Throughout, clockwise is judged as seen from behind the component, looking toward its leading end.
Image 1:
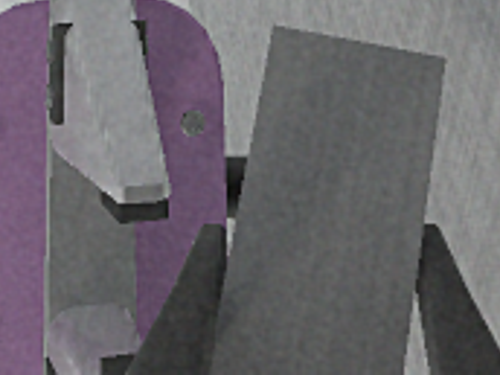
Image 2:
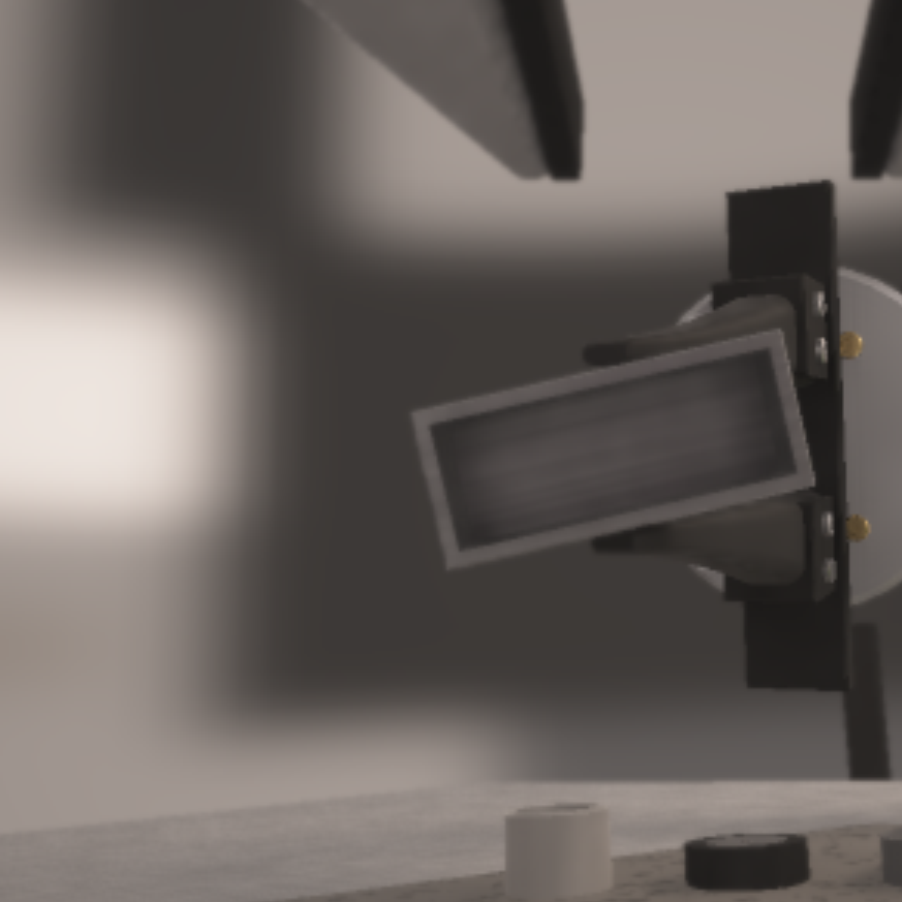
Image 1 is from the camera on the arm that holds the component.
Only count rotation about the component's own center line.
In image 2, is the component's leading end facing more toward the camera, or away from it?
toward
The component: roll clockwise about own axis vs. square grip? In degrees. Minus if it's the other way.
10.4
